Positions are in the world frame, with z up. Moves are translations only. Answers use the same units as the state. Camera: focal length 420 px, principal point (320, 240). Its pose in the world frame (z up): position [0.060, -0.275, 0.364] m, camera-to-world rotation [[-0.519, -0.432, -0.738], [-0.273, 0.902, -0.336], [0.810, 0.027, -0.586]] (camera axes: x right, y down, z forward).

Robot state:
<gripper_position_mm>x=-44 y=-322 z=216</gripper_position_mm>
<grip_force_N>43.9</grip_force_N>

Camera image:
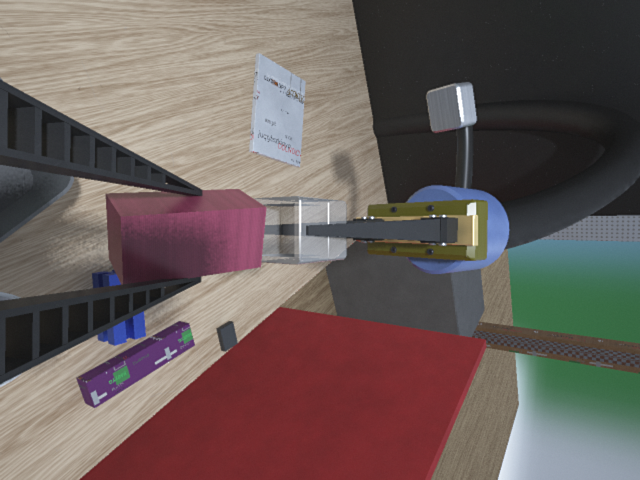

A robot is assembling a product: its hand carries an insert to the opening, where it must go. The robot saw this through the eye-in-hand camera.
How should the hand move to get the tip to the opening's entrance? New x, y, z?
x=-75 y=-336 z=200

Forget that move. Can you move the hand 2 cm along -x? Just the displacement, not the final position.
x=-20 y=0 z=0
